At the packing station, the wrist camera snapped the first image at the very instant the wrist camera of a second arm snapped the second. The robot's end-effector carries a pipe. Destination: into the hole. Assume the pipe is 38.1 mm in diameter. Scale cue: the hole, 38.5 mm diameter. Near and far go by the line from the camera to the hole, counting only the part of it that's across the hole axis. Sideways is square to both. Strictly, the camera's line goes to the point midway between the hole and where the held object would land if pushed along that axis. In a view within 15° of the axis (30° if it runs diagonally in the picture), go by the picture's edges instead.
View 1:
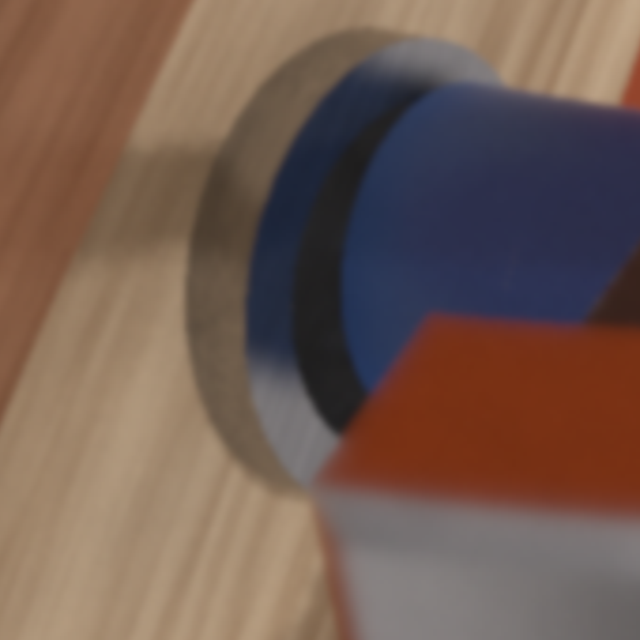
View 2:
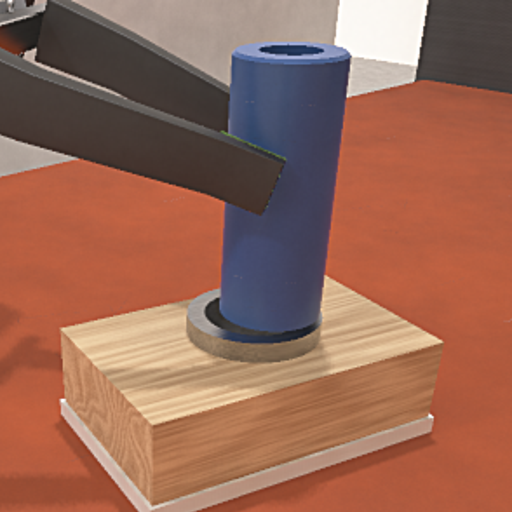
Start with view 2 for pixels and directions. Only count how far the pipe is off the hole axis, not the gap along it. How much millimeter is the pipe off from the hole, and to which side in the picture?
5.7 mm to the right
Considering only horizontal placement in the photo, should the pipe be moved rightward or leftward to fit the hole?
It should be moved leftward.
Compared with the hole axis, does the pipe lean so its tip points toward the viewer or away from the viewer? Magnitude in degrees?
0 degrees
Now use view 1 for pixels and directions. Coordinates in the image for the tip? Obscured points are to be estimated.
(454, 254)
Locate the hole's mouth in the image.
(410, 278)
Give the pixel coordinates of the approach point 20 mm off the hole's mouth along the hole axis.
(574, 319)
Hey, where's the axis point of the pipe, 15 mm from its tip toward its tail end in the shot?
(574, 282)
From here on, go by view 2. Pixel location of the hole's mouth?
(254, 312)
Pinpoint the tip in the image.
(269, 309)
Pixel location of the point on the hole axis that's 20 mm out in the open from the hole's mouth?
(257, 263)
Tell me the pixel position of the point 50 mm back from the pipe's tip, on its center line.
(280, 178)
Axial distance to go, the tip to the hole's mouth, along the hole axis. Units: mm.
1.9 mm
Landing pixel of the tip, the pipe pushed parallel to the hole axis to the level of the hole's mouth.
(269, 313)
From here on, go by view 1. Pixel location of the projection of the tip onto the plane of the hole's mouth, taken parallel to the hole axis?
(440, 251)
